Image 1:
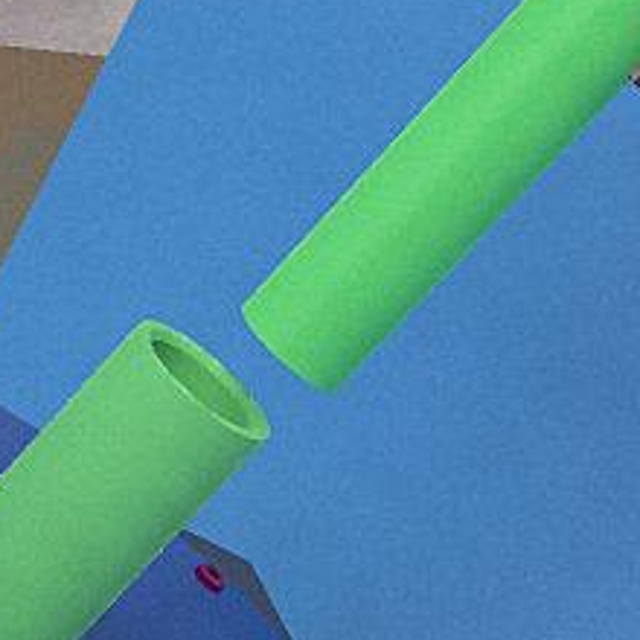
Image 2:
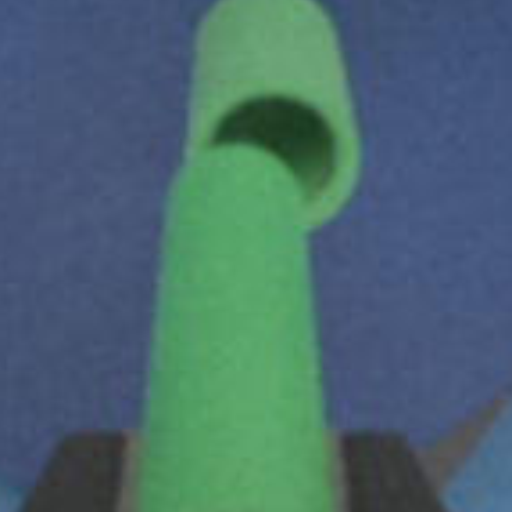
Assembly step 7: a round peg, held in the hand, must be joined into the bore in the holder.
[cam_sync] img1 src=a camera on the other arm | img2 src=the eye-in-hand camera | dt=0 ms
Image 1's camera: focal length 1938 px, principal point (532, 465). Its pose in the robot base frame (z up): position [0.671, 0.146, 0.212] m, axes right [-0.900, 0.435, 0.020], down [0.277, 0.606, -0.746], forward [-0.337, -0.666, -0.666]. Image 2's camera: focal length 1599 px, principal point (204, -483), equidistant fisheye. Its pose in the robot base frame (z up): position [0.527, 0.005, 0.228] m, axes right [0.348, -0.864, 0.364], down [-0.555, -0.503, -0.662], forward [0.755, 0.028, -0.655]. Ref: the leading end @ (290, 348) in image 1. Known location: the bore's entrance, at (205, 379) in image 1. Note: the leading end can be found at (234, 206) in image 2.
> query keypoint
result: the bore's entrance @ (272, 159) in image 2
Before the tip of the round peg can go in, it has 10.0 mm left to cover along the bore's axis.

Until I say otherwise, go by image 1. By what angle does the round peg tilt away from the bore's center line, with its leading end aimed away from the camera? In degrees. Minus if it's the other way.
0
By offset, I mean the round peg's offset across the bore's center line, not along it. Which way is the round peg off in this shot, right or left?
It's off to the right.
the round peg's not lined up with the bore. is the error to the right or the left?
to the right
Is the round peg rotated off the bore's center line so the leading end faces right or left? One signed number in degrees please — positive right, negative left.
0
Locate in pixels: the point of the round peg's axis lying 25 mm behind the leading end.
(429, 198)
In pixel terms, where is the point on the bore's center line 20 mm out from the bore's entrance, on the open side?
(314, 261)
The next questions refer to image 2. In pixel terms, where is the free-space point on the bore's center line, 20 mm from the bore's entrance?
(276, 226)
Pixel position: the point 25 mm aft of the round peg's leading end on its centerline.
(234, 302)
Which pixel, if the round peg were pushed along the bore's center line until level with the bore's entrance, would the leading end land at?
(234, 174)
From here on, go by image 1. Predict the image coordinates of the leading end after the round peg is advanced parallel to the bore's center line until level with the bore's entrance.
(235, 406)
